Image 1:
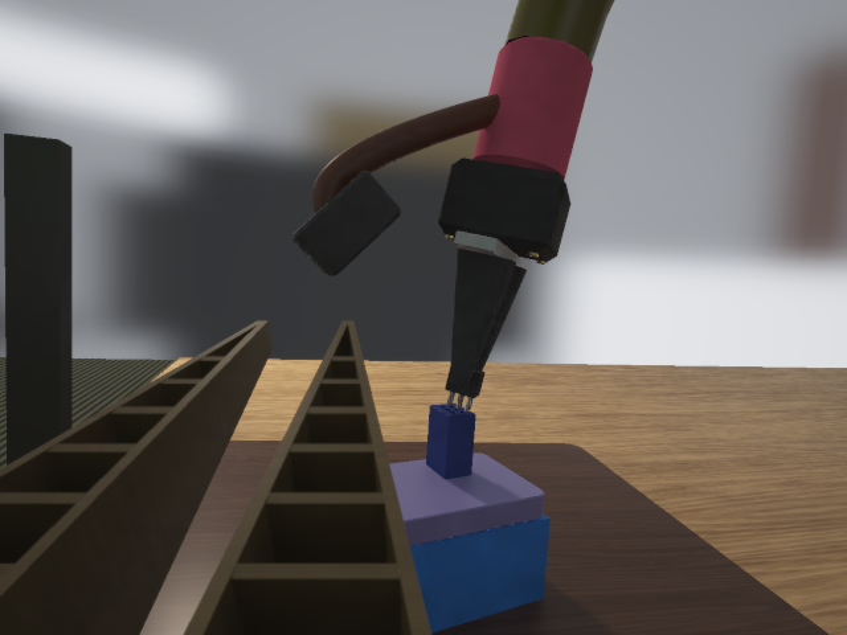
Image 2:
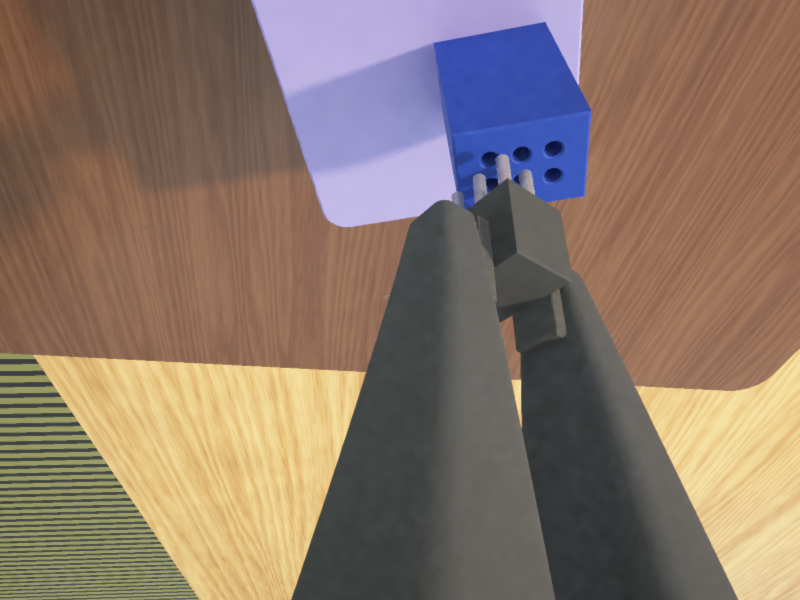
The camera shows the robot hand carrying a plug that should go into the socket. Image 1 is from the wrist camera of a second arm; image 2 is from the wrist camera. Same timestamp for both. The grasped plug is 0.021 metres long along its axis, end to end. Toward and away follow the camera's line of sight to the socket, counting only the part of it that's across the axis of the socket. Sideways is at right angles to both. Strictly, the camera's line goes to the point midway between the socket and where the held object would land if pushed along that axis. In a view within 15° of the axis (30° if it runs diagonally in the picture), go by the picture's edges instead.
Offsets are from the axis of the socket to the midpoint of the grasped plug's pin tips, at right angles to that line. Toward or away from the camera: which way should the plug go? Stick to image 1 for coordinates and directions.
Away from the camera
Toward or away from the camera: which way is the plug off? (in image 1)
Toward the camera
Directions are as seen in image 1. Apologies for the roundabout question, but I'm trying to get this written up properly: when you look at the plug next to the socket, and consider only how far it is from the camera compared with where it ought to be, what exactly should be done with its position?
Move it farther from the camera
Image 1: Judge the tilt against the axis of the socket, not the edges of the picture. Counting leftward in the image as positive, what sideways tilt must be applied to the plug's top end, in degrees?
10°
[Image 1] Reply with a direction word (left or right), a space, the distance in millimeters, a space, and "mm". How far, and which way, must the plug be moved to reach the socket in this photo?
left 3.2 mm
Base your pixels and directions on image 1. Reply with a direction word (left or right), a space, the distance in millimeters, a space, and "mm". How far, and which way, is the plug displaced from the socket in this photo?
right 3.2 mm
